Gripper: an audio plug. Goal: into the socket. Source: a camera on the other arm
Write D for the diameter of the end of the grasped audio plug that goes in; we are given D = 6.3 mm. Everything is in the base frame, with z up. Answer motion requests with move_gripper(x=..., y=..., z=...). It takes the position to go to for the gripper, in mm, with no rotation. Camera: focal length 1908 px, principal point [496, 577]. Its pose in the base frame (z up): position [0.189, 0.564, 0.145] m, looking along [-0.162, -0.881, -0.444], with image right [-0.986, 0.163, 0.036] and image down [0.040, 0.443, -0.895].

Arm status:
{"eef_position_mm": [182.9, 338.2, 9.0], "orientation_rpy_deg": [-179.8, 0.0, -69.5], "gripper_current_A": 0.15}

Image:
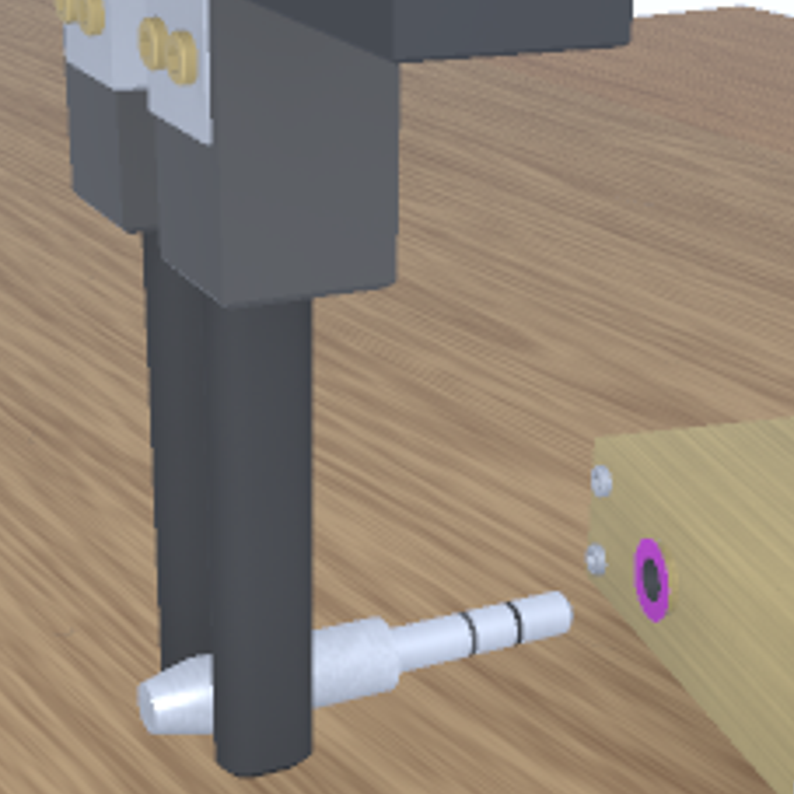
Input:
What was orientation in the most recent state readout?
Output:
[-179.8, 0.0, -69.5]
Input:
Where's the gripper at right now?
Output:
[182.9, 338.2, 9.0]
